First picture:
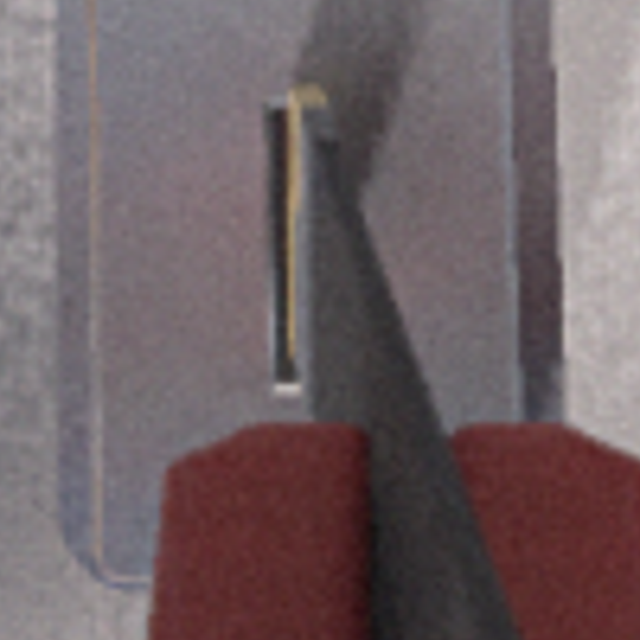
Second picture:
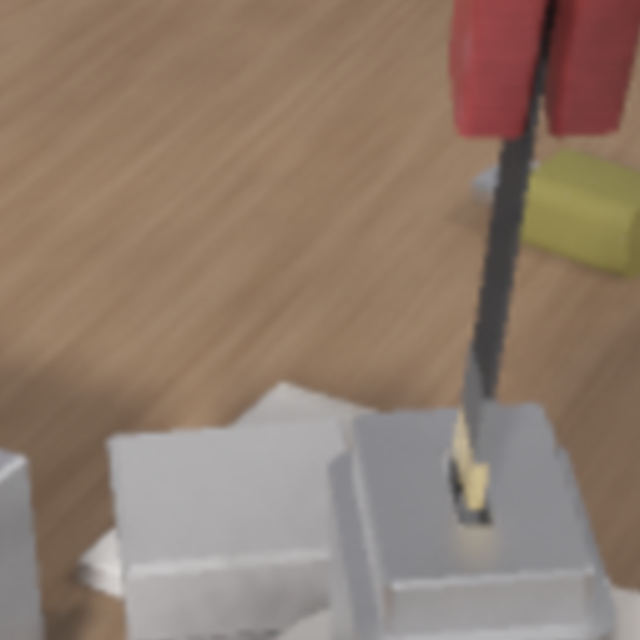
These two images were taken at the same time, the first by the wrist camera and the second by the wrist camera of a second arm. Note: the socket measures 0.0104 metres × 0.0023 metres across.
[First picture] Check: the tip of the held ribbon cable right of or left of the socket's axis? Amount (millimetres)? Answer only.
right, 0.1 mm
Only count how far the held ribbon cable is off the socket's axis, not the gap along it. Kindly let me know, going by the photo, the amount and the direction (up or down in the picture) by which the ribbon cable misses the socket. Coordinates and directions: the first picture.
Up, 1.4 mm
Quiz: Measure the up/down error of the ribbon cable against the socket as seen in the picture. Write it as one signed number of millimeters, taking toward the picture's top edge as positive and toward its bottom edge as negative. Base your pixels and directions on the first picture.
+1.4 mm
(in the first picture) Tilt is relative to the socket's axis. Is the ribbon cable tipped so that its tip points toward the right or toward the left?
Its tip points toward the left.
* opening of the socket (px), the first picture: (302, 245)
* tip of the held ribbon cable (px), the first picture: (304, 208)
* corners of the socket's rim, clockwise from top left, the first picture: (271, 108), (328, 107), (334, 384), (276, 386)
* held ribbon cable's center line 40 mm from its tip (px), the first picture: (417, 610)
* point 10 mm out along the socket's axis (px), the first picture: (290, 317)
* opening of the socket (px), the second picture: (468, 487)
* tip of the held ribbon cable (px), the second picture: (467, 475)
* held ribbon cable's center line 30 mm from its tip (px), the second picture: (518, 141)
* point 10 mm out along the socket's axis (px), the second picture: (471, 382)
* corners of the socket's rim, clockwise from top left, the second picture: (446, 453), (473, 451), (492, 523), (463, 525)
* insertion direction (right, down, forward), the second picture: [-0.04, 0.83, 0.55]
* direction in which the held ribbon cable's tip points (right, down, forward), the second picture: [-0.15, 0.83, 0.53]
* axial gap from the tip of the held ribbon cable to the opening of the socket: 0.2 mm
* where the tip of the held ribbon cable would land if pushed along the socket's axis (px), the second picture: (467, 477)
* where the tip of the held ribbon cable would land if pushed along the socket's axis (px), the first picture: (304, 207)
